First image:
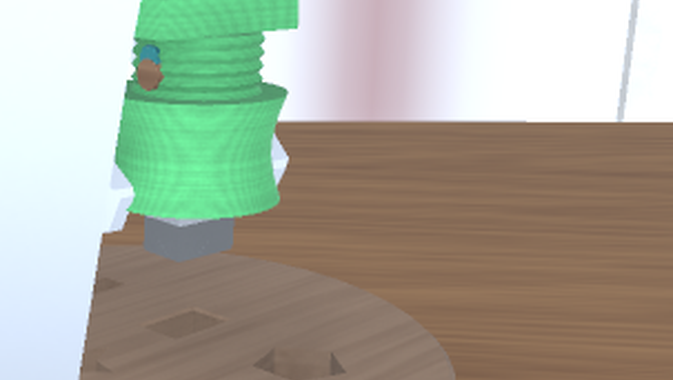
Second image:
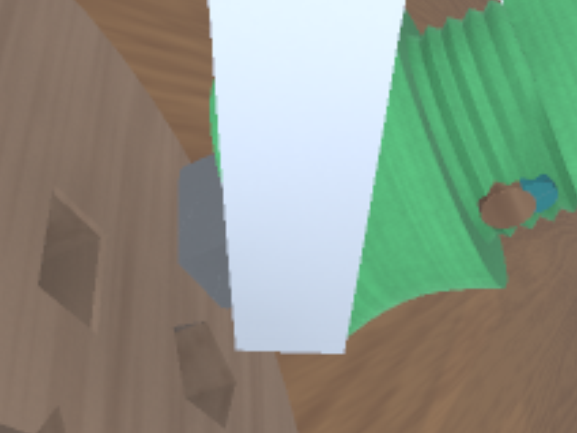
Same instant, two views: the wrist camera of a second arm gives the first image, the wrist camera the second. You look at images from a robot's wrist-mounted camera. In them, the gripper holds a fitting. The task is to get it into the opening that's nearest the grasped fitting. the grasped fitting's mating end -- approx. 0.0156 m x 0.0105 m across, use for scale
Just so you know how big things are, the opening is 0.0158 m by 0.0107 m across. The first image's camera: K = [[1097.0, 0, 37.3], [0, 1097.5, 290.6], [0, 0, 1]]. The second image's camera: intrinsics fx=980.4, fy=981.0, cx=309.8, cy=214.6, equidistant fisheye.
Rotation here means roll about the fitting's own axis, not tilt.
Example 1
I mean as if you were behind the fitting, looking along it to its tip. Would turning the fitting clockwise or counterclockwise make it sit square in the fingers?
Clockwise
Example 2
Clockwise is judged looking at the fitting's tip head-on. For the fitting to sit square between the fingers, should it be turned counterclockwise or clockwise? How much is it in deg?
Counterclockwise, 7 degrees
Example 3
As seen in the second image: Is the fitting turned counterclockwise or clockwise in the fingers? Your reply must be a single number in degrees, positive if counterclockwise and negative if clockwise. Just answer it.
7
